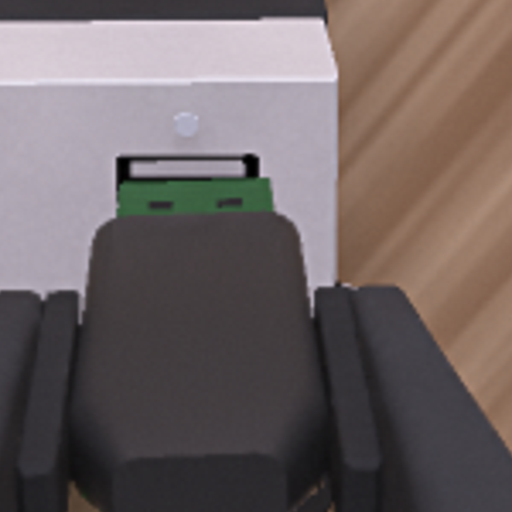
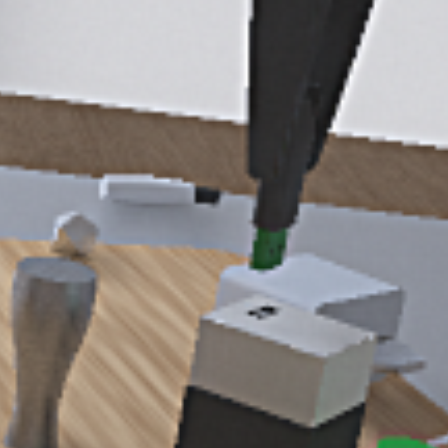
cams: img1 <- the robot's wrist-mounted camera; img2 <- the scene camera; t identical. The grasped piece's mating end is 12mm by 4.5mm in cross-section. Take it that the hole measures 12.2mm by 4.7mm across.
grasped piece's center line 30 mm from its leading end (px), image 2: [285, 161]
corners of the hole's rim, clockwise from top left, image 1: [115, 155], [258, 154], [258, 206], [117, 208]
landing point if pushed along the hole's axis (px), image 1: [195, 157]
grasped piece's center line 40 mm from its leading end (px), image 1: [199, 437]
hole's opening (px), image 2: [263, 312]
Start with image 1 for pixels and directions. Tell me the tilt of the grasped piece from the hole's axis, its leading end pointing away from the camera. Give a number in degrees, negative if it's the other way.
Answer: 0
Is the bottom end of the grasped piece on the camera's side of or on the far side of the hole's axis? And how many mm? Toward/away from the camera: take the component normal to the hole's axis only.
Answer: camera's side, 2 mm
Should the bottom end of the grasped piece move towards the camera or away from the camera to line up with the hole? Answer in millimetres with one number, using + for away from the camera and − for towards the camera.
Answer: +2
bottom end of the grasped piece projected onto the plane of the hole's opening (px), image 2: [258, 309]
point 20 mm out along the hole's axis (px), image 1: [187, 268]
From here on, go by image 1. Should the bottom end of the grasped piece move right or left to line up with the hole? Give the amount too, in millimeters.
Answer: left, 1 mm
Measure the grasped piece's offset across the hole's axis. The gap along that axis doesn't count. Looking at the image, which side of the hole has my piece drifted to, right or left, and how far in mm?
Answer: Right, 1 mm
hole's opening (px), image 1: [187, 181]
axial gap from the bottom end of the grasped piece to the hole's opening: 12 mm
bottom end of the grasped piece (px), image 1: [196, 206]
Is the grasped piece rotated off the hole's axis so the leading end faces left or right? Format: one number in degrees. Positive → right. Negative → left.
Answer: 0
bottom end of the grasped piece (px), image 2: [265, 267]
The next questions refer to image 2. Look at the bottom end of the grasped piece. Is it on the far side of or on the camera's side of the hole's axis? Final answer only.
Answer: far side
